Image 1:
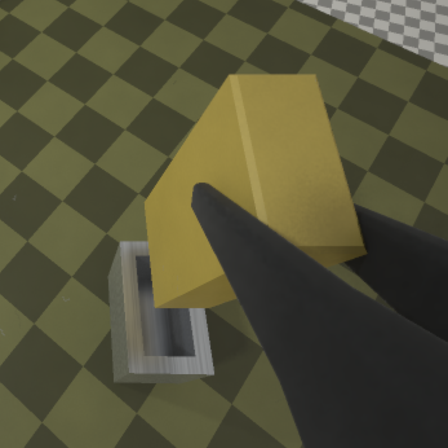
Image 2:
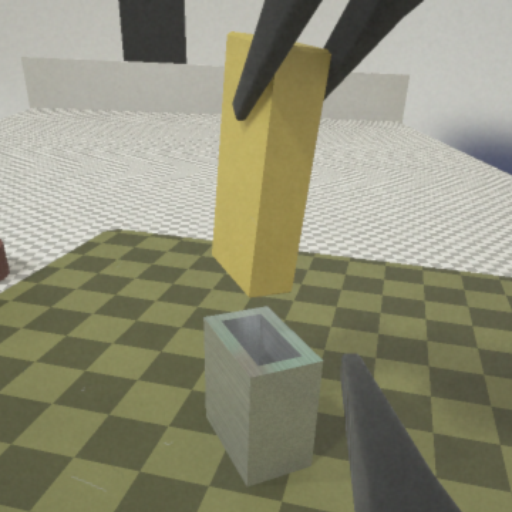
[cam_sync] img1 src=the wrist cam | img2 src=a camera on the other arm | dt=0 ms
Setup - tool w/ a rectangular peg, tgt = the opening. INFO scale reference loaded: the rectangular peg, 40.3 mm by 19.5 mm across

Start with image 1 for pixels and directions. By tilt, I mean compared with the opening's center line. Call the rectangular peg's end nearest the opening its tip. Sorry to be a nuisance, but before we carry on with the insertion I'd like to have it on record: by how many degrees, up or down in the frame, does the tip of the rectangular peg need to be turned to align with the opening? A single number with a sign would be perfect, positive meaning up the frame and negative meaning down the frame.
-5°
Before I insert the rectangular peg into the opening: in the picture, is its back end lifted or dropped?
Dropped
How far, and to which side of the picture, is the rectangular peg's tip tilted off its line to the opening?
3° to the left
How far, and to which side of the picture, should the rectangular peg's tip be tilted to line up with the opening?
3° to the right
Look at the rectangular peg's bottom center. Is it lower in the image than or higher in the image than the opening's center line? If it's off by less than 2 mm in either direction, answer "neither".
higher
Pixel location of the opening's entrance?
(163, 303)
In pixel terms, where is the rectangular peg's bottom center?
(173, 253)
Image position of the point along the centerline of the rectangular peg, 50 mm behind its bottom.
(223, 212)
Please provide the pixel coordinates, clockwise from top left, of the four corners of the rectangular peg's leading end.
(146, 206), (189, 206), (203, 305), (156, 305)
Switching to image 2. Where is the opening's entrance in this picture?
(259, 337)
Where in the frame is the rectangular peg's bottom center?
(249, 274)
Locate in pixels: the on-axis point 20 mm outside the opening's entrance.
(261, 296)
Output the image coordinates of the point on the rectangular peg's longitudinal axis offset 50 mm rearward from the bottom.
(263, 155)
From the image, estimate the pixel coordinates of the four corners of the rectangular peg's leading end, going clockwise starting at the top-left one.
(215, 257), (249, 254), (287, 293), (249, 297)
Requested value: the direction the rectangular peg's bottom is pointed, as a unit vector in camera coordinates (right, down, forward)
[-0.13, 0.83, 0.54]
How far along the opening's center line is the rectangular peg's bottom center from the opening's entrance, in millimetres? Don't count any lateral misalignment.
24.1 mm
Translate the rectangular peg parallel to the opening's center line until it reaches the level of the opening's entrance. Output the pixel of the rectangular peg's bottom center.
(248, 323)
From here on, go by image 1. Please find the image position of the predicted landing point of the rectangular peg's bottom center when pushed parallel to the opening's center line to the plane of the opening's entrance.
(161, 271)
